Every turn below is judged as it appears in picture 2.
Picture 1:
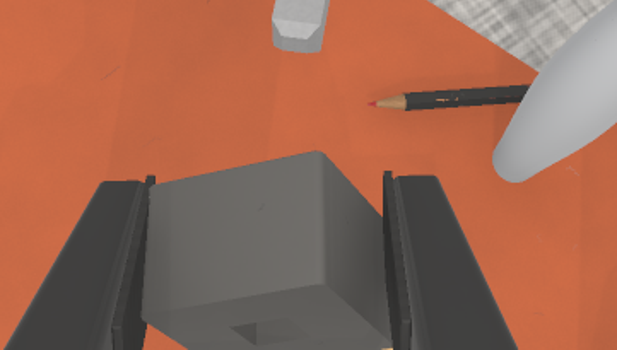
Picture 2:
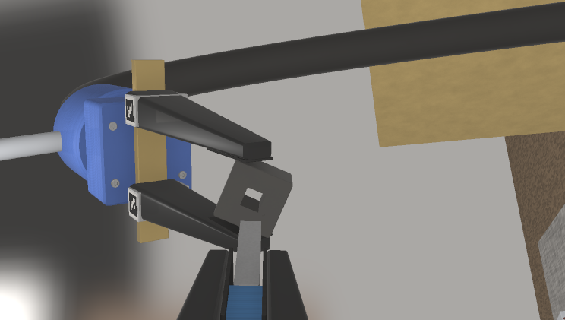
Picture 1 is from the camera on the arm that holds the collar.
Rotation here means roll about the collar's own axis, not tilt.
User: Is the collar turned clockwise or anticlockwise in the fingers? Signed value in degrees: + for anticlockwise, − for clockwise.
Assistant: -23

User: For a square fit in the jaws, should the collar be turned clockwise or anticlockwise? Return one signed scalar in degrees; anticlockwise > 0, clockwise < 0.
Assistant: 23

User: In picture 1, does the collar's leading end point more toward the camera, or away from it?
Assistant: Away
